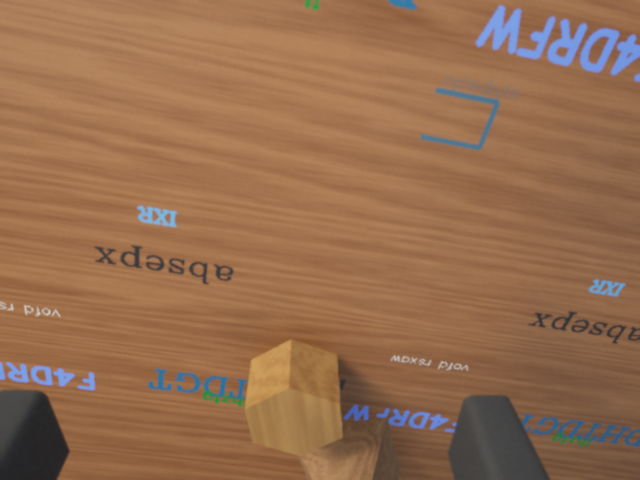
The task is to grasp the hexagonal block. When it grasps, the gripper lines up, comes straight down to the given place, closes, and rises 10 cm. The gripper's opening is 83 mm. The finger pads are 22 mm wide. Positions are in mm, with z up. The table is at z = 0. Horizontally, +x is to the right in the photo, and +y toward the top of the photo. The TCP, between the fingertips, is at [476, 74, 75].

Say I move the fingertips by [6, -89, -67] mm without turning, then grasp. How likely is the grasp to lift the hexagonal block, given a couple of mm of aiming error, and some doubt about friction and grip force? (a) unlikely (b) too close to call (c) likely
b

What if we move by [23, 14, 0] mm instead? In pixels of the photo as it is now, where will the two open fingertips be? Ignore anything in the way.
[158, 376] and [582, 381]

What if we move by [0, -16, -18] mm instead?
[107, 402] and [428, 406]
